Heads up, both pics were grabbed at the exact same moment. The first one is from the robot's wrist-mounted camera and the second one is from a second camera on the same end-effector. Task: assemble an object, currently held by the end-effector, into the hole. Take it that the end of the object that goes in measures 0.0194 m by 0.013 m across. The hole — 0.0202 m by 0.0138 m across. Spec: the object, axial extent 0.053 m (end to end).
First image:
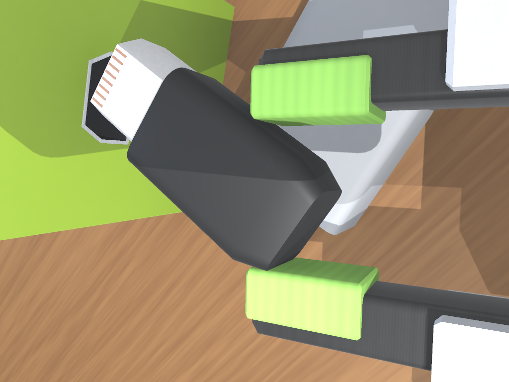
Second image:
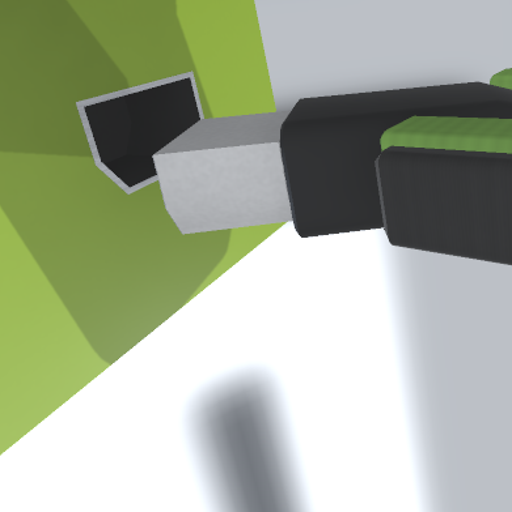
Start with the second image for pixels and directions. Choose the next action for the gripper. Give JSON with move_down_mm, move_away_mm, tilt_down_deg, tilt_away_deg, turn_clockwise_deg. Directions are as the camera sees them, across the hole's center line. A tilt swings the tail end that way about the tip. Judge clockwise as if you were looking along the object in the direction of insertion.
{"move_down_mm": -6.9, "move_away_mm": 2.5, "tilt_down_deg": 7, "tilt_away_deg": -24, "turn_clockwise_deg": -1}
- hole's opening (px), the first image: (110, 98)
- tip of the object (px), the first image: (125, 78)
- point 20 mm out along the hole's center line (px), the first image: (175, 109)
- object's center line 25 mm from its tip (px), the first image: (200, 141)
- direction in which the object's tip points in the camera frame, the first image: [-0.71, -0.60, 0.36]
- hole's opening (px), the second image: (154, 131)
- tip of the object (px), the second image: (187, 175)
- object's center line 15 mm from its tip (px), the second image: (288, 164)
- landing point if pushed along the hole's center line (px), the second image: (139, 174)
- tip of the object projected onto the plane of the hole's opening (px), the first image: (95, 74)
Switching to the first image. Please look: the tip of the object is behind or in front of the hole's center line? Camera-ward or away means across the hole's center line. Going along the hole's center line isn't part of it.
in front
